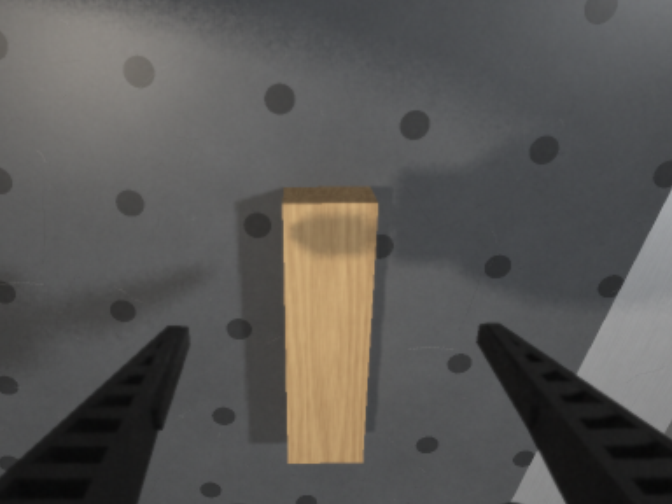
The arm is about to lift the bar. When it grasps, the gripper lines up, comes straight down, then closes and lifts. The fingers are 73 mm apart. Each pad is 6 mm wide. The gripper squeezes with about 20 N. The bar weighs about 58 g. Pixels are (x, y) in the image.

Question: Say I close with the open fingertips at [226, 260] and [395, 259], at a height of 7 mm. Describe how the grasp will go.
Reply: It's held firmly, and lifts cleanly.
